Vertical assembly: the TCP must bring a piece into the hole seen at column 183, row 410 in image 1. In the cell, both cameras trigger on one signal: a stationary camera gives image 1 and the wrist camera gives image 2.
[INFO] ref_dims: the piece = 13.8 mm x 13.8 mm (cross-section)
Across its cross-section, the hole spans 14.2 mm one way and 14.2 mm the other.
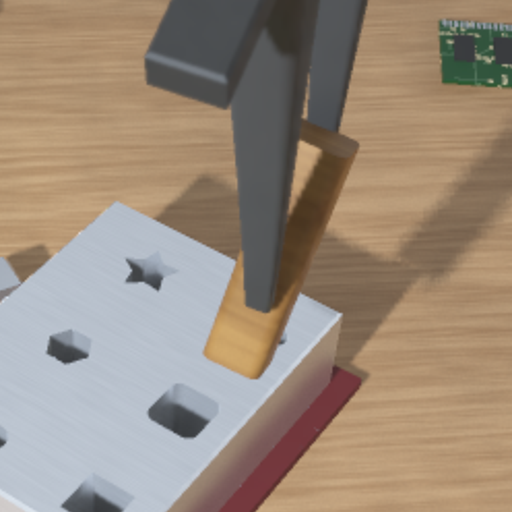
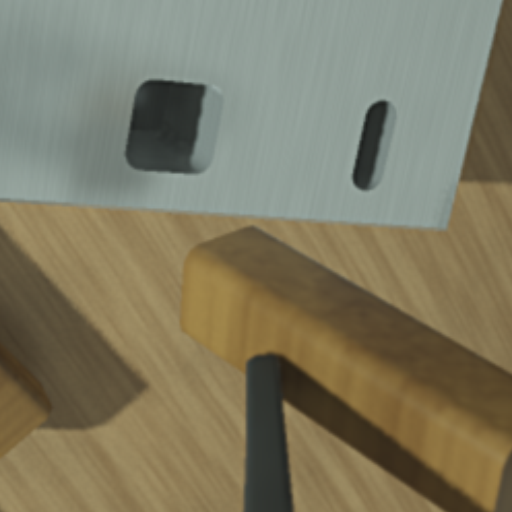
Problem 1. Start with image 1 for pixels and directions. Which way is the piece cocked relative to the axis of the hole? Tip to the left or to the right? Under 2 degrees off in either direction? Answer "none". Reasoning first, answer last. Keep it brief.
Tip at (237, 356)
50 mm back along its center line: (319, 146)
If it were straight, that would be at (255, 175)
The difference has a component of 64.2 px to the right
At about 5.16 px/mm, that's 64.2 / 5.16 = 12.4 mm
Its rear end leans asin(12.4 / 50) = 14° that way, so its tip points to the left
=> Left

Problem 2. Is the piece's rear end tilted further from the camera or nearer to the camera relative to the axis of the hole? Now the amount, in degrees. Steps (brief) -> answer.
If it were straight, the piece would be seen about 43° from end-on
It's seen about 62° from end-on
Its rear end leans 62 - 43 = 19° further from the camera, so its tip points nearer to the camera
=> Further, 19 degrees

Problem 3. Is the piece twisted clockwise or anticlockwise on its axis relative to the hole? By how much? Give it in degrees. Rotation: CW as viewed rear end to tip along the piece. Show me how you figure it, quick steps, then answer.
Across its tip, its midline runs from (209, 343) to (265, 370)
Matched to the hole, that would run from (212, 341) to (263, 372)
So it's rolled about 11° anticlockwise
=> Anticlockwise, 11 degrees

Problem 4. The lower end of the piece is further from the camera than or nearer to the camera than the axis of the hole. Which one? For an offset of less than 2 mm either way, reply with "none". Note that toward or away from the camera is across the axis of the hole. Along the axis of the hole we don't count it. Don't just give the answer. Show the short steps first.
Image 1: tip at (237, 356), hole at (183, 410)
Image 2: tip at (220, 279), hole at (174, 127)
Let g be the gap along the axis, d the offset away from image 1's camera, and s the offset to the right in image 1
s ≈ 11.4 mm
In image 1 it looks 12.4 mm out along the axis: 0.65 g + 0.76 d - 0.02 s = 12.4
In image 2 it looks 11.4 mm across the axis (down is positive): -0.9 d + 0.43 s = 11.4
Solving: g = 27.9 mm, d = -7.2 mm
=> Nearer

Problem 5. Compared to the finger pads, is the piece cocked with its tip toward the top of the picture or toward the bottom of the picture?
Down
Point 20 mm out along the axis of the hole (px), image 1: (186, 353)
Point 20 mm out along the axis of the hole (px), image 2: (220, 167)
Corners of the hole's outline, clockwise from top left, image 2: (137, 77), (226, 86), (209, 176), (122, 169)
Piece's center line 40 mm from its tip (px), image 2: (450, 424)
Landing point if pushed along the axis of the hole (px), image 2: (158, 212)
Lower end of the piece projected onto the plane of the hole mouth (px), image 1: (229, 437)
